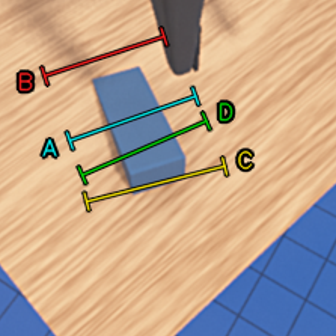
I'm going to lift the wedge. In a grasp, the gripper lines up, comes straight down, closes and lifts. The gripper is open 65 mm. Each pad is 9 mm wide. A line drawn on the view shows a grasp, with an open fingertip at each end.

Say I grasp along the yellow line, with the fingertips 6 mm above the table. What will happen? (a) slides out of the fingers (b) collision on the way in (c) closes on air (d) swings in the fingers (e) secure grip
e
